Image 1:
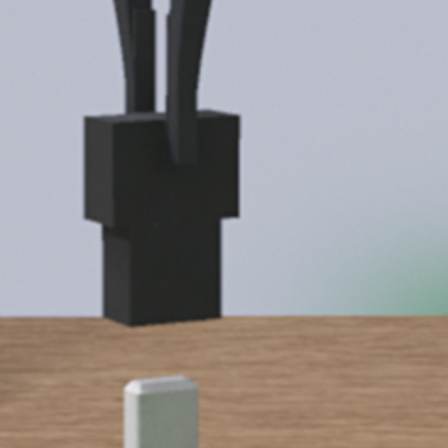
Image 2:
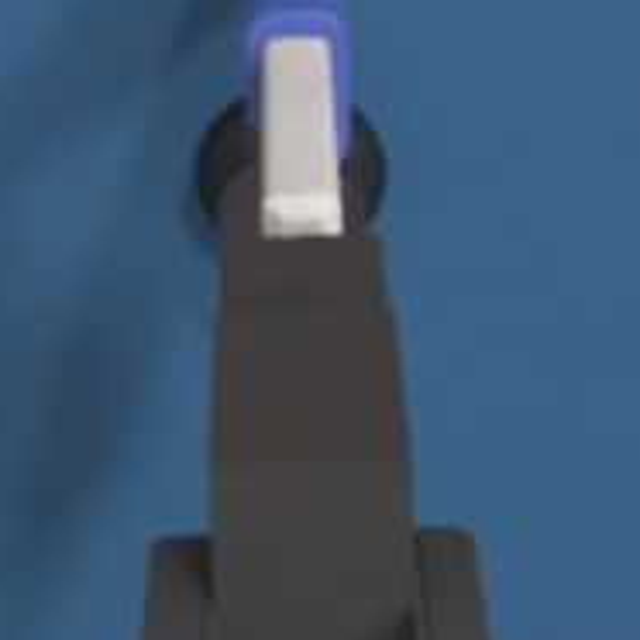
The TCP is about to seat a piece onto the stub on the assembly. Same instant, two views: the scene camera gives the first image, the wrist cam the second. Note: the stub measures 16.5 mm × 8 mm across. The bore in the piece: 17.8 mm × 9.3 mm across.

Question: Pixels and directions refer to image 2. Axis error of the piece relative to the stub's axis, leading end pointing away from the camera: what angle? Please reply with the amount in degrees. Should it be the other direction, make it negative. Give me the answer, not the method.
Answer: 0
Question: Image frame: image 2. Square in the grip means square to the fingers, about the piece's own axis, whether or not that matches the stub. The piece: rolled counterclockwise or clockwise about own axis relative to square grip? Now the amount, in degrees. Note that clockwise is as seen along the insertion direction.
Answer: 0 deg
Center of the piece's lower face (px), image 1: (161, 318)
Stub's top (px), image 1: (161, 379)
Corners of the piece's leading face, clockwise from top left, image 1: (100, 317), (192, 308), (223, 319), (130, 327)
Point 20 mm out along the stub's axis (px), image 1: (161, 294)
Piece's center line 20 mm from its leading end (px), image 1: (161, 232)
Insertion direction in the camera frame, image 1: [0.01, 0.98, 0.19]
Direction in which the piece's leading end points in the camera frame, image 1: [0.01, 0.98, 0.19]
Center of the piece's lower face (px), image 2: (305, 343)
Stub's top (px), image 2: (303, 275)
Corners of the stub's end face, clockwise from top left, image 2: (279, 219), (324, 217), (327, 329), (283, 330)
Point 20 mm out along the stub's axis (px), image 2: (306, 371)
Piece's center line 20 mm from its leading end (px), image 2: (309, 452)
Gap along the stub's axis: 14.5 mm
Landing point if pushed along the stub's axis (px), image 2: (303, 275)
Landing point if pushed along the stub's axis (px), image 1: (161, 379)
